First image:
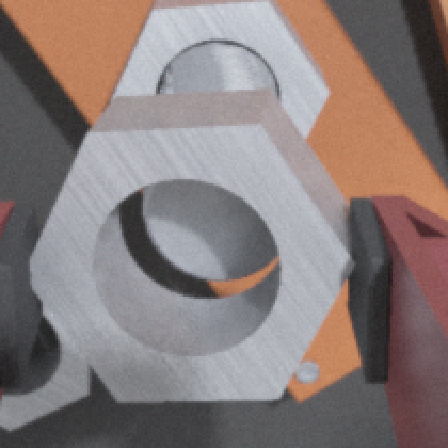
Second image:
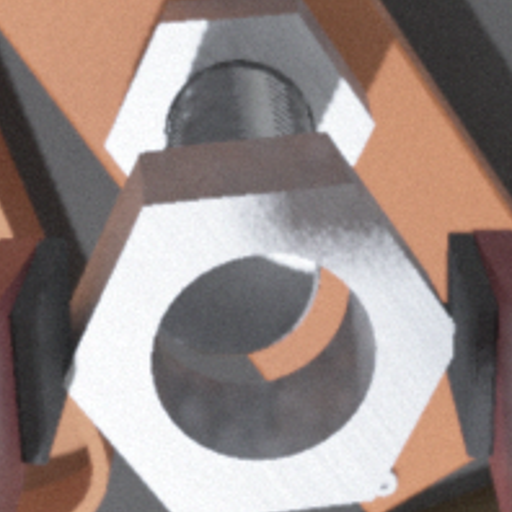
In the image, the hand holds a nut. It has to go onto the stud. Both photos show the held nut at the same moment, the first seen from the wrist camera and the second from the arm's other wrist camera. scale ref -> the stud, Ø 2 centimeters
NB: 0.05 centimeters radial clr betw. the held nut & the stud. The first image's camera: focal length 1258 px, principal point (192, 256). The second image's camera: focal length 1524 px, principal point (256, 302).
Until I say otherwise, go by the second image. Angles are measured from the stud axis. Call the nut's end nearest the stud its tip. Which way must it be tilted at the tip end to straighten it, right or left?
right
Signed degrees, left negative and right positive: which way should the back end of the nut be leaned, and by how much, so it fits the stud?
-6°
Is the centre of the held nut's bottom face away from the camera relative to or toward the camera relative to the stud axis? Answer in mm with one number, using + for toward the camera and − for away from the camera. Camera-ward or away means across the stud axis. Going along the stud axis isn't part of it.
0
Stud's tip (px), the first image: (220, 212)
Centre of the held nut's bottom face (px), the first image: (203, 220)
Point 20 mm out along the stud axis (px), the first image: (222, 273)
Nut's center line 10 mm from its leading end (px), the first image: (193, 248)
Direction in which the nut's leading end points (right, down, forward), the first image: [0.12, -0.35, 0.93]
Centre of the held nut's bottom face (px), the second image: (247, 290)
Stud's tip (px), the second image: (227, 274)
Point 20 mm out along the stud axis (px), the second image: (220, 351)
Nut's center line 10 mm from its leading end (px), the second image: (256, 329)
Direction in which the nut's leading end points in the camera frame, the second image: [-0.10, -0.38, 0.92]
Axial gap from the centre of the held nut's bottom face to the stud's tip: 4 mm
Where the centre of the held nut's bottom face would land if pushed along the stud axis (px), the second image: (247, 277)
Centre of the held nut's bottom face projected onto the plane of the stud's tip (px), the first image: (203, 210)
